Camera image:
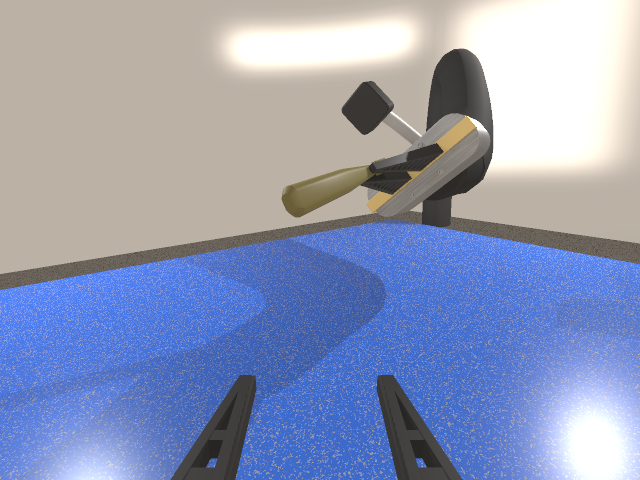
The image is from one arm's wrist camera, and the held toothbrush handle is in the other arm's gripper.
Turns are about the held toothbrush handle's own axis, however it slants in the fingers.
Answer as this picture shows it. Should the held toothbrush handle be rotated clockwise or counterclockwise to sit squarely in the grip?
Counterclockwise
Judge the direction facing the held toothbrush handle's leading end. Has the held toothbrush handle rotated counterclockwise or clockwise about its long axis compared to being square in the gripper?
Clockwise
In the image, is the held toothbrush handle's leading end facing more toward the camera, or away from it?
Toward
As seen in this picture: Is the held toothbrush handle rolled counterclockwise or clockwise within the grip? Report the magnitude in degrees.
Clockwise, 19°
